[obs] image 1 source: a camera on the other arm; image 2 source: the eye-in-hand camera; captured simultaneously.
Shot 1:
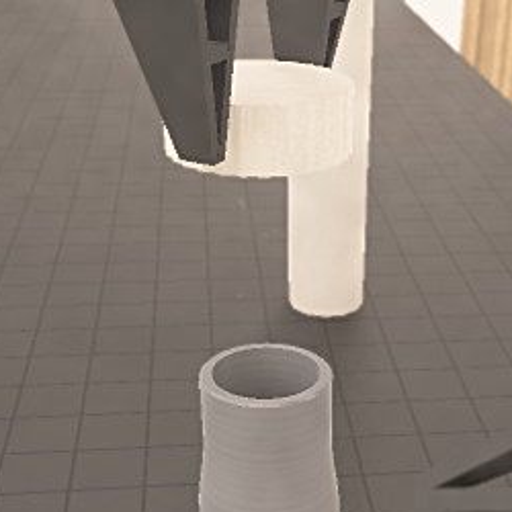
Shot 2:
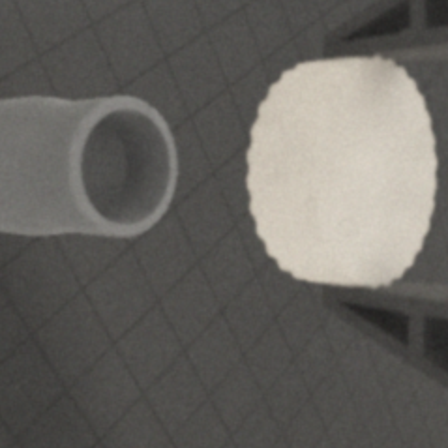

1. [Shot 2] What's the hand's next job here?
It's lined up and straight, so slide it straight on.
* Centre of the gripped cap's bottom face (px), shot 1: (259, 147)
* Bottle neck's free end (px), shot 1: (266, 372)
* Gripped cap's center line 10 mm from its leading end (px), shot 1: (258, 93)
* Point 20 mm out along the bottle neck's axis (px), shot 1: (264, 286)
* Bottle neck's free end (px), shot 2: (127, 166)
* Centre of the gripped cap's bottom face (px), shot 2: (319, 171)
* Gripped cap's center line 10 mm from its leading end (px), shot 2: (371, 171)
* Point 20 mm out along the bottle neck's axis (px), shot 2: (195, 167)
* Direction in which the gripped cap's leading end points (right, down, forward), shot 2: [-0.77, 0.00, 0.64]
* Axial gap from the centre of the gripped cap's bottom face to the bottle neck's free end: 48.0 mm
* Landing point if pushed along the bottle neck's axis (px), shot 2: (129, 169)
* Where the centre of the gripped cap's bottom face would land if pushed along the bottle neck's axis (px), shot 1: (264, 370)
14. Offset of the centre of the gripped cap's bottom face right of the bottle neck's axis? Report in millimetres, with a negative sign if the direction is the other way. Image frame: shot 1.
-0.2
